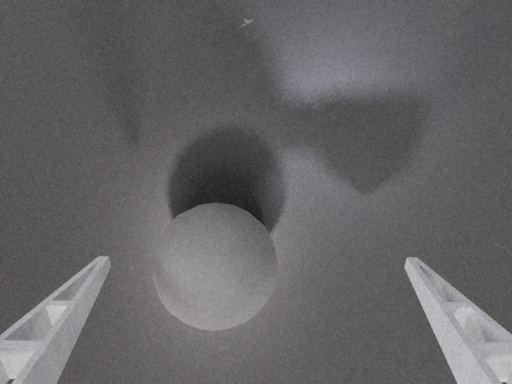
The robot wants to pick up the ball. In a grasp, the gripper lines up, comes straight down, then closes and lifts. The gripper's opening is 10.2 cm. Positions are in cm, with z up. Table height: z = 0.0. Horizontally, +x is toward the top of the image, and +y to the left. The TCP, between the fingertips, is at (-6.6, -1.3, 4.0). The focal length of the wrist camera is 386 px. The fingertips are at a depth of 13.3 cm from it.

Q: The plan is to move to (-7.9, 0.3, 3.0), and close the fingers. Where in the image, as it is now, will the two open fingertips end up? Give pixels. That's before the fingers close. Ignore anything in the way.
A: (84, 273) and (349, 274)

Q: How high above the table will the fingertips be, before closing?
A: 3.0 cm

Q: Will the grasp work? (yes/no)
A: yes

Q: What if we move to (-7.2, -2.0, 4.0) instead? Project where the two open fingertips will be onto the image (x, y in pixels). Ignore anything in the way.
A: (132, 276) and (421, 278)

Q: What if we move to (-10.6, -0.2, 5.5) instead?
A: (84, 378) and (369, 379)

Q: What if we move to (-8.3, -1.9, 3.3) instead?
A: (139, 285) and (406, 286)

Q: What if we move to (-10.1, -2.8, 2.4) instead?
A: (173, 304) and (414, 305)
